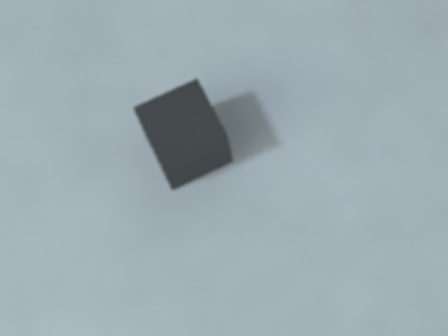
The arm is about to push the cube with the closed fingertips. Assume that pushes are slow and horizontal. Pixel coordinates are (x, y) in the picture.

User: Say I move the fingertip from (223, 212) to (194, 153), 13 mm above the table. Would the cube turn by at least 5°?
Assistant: No.
